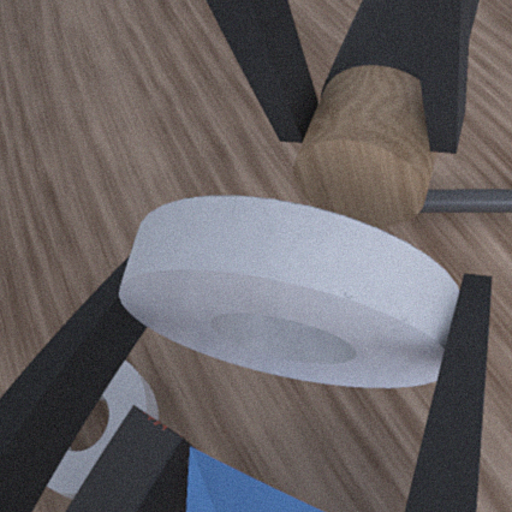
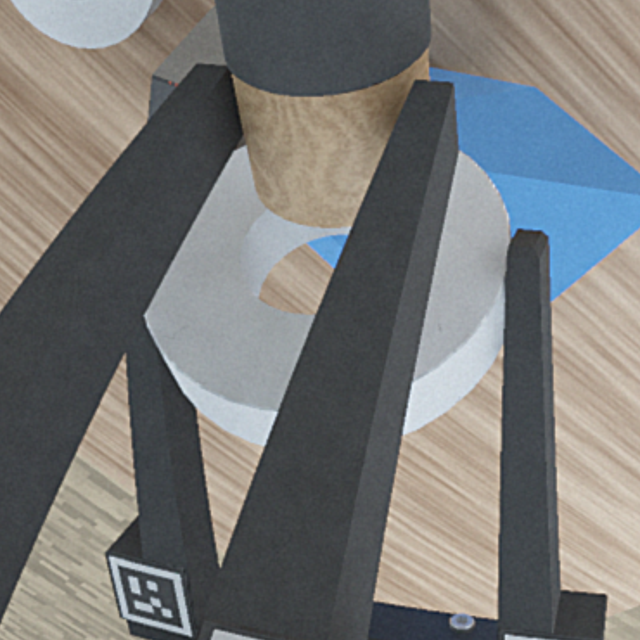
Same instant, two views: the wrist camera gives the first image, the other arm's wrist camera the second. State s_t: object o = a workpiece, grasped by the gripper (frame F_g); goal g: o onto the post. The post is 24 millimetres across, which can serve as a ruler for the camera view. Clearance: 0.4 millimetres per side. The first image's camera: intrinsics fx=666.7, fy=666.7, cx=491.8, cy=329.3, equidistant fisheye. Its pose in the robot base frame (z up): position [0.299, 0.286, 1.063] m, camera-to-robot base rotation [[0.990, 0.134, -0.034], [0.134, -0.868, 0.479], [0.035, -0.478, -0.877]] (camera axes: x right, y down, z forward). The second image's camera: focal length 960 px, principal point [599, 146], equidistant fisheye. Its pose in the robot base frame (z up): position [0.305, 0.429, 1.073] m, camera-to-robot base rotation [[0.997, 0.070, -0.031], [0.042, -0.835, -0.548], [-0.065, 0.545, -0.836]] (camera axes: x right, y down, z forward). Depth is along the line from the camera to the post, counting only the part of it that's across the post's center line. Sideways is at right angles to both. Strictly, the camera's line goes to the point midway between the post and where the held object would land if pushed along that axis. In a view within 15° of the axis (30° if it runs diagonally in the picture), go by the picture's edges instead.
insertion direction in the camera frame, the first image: [0.13, -0.88, 0.45]
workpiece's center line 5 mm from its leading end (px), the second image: [327, 268]
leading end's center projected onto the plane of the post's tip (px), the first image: [324, 196]

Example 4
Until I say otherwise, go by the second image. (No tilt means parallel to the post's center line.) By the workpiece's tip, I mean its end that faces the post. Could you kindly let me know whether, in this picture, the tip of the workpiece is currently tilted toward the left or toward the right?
The tip is tilted toward the left.

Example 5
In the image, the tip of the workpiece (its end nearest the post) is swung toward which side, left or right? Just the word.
left
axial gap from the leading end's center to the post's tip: 17.6 mm
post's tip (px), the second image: [344, 169]
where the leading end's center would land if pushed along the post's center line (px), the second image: [303, 148]
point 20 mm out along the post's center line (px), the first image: [328, 283]
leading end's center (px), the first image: [297, 278]

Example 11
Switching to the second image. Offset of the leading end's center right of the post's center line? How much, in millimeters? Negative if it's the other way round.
-5.0

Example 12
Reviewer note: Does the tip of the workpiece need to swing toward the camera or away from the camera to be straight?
The tip needs to swing 7° away from the camera.
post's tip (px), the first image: [358, 186]
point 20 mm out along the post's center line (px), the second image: [361, 281]
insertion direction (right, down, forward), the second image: [0.04, -0.82, -0.57]
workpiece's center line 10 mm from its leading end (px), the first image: [284, 334]
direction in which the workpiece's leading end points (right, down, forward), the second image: [0.01, -0.73, -0.68]
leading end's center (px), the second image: [320, 246]

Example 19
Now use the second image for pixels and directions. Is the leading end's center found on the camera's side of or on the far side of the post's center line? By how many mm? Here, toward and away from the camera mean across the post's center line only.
far side, 6.3 mm

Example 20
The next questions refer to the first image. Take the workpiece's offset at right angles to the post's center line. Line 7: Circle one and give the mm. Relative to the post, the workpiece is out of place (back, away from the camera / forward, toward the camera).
Back, away from the camera, 6.1 mm

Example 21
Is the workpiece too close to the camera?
No.
